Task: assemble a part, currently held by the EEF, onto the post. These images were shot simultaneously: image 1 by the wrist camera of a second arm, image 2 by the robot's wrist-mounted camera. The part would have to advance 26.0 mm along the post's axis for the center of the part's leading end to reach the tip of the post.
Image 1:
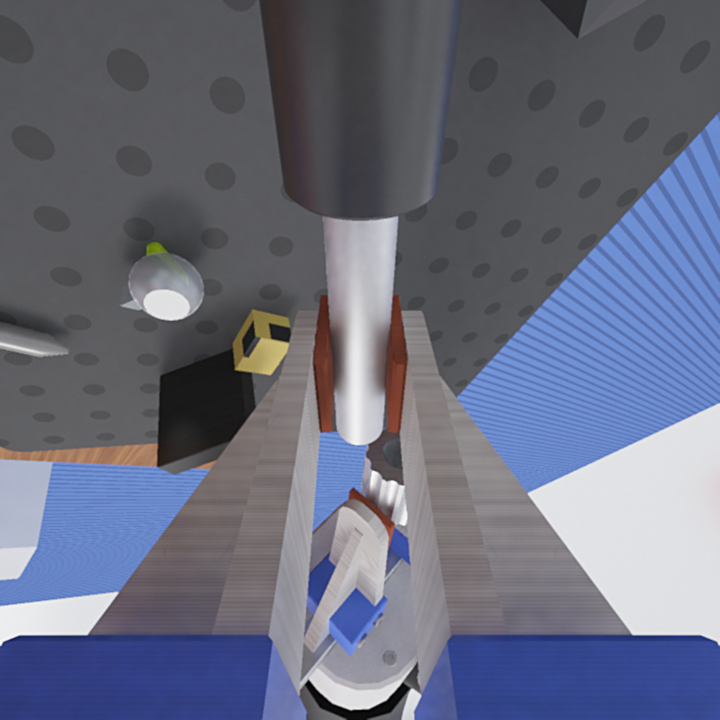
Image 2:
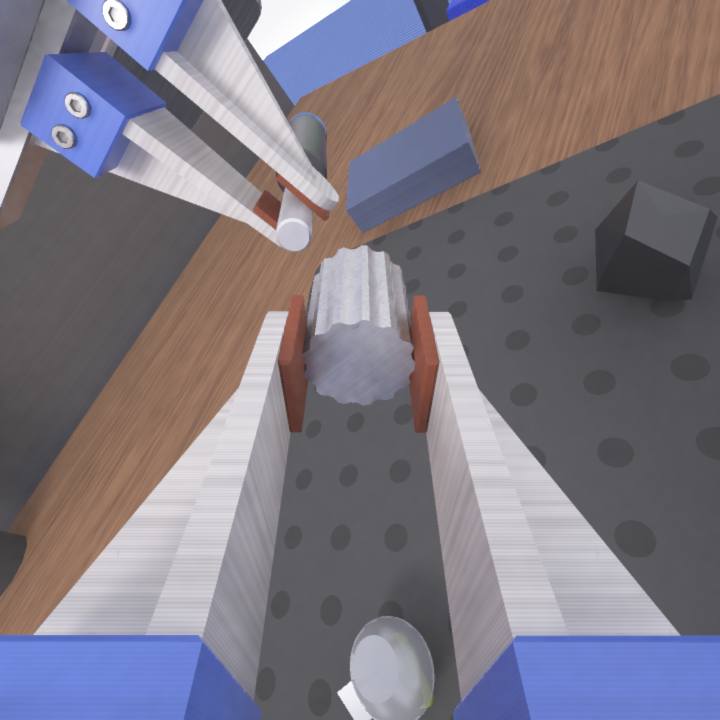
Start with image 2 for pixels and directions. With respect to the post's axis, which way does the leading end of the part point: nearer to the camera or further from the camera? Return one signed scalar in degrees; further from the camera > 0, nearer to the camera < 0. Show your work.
If it were straight, the part would be seen about 31° from end-on
It's seen about 32° from end-on
Its rear end leans 32 - 31 = 1° further from the camera, so its leading end points nearer to the camera
Answer: -1

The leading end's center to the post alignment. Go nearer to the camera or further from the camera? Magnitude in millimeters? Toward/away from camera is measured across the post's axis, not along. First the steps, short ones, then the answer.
Image 2: leading end at (359, 287), post at (293, 236)
Image 1: leading end at (400, 453), post at (359, 426)
Let g be the gap along the axis, d the offset away from image 2's camera, and s the offset to the right in image 2
s ≈ 14.1 mm
In image 2 it looks 7.2 mm out along the axis: 0.42 g + 0.9 d - 0.15 s = 7.2
In image 1 it looks 6.6 mm out along the axis: 0.57 g - 0.52 d - 0.64 s = 6.6
Solving: g = 25.8 mm, d = -1.7 mm
Answer: further, 1.7 mm

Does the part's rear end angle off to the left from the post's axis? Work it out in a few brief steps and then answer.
Leading end at (359, 287)
20 mm back along its center line: (359, 355)
If it were straight, that would be at (367, 353)
The difference has a component of 8.0 px to the left
At about 6.33 px/mm, that's 8.0 / 6.33 = 1.3 mm
Its rear end leans asin(1.3 / 20) = 4° that way, so its leading end points to the right
Answer: yes
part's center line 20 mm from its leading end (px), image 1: (391, 492)
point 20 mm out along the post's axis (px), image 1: (359, 477)
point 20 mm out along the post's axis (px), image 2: (288, 278)
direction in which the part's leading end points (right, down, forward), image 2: [0.00, -0.67, 0.75]
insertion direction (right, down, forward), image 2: [-0.07, -0.65, 0.76]
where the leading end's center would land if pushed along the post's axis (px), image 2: (352, 231)
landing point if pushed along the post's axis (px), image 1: (409, 386)

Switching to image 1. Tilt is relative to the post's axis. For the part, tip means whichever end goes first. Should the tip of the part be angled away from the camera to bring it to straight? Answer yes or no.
no

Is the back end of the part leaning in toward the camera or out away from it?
toward
